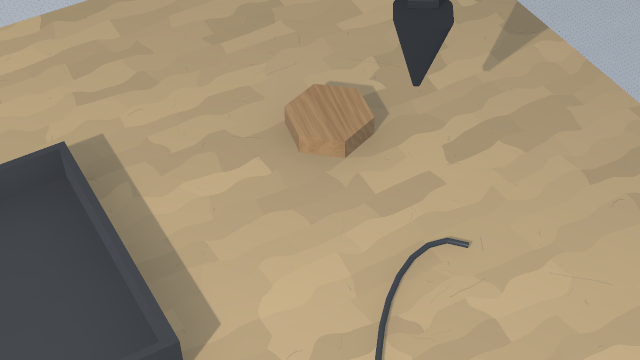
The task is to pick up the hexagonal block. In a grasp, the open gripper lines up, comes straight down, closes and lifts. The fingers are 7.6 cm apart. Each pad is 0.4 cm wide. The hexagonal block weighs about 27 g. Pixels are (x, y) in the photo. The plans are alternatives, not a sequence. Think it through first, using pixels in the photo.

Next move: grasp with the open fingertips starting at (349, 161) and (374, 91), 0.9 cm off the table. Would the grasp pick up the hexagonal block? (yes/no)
Way in: clear.
The fingers overlap it by 0.7 cm from their tips.
They meet a corner or a slope.
That's too steep for friction to hold.
Answer: no

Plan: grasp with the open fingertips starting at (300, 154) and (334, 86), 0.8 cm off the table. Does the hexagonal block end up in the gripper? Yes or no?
Way in: clear.
The fingers overlap it by 0.8 cm from their tips.
Width at the pads: 5.6 cm
Once gripped, the pads press on it about 10° from head-on.
Weight: about 27 g
Center of mass: (329, 120), 0.8 cm horizontally from the middle of where it's gripped
The pads can hold that.
Answer: Yes
